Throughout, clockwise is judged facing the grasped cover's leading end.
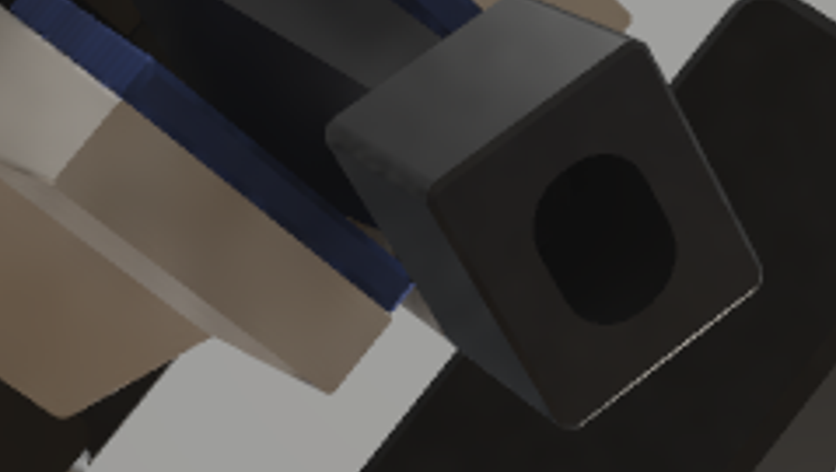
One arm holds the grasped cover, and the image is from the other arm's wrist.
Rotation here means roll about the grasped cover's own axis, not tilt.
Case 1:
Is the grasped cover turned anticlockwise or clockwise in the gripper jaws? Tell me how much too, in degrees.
17° clockwise
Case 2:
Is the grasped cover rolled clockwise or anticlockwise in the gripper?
clockwise
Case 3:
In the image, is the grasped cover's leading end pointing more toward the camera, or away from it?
toward
